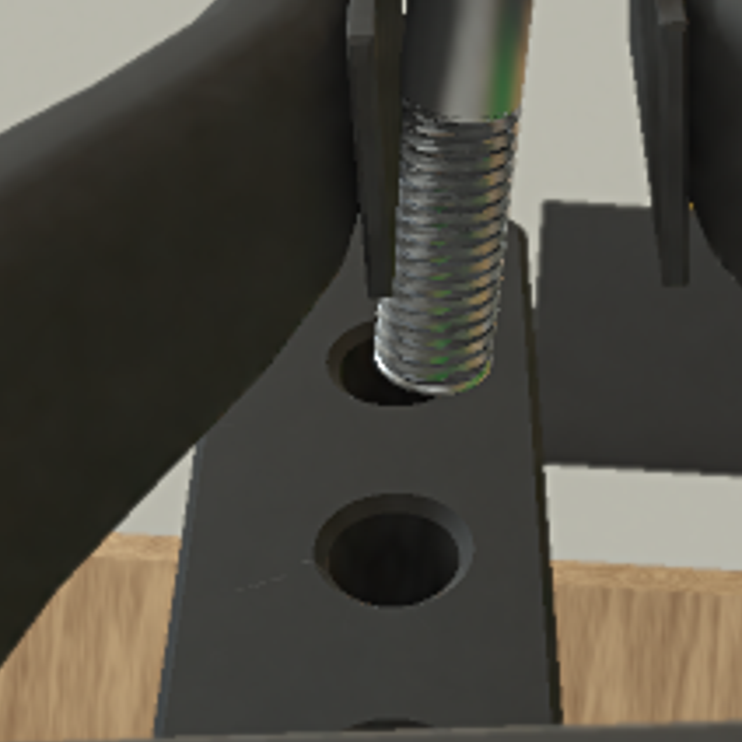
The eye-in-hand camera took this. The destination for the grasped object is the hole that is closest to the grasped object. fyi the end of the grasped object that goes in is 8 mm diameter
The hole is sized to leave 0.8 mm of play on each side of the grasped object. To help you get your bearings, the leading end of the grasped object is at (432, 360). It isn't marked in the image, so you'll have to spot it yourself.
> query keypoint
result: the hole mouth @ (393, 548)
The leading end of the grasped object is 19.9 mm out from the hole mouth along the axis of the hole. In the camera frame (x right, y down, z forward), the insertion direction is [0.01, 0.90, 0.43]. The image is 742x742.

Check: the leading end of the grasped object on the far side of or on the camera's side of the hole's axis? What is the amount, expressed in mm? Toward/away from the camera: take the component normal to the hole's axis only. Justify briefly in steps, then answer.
Tip at (432, 360), hole at (393, 548)
Gap along the axis ≈ 19.9 mm
Pushed straight in, it lands at (436, 589)
Its miss has a component of 42.5 px towards the camera
Scale that way ≈ 10.13 px/mm
Offset = 42.5 / 10.13 = 4.2 mm
Answer: Camera's side, 4.2 mm
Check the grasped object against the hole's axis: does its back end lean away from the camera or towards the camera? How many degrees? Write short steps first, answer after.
If it were straight, the grasped object would be seen about 52° from end-on
It's seen about 53° from end-on
Its back end leans 53 - 52 = 1° away from the camera, so its tip points towards the camera
Answer: Away, 1°
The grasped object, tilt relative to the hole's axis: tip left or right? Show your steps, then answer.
Tip at (432, 360)
20 mm back along its center line: (459, 97)
If it were straight, that would be at (428, 101)
The difference has a component of 31.9 px right
At about 16.06 px/mm, that's 31.9 / 16.06 = 2.0 mm
Its back end leans asin(2.0 / 20) = 6° that way, so its tip points left
Answer: Left
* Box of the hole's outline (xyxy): [327, 502, 459, 596]
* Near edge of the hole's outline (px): (394, 596)
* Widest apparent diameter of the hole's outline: 132 px
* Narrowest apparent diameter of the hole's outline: 94 px
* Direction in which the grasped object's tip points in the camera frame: [-0.09, 0.91, 0.41]
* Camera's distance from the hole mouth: 16.0 cm
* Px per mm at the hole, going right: 13.9
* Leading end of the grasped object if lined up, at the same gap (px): (387, 322)
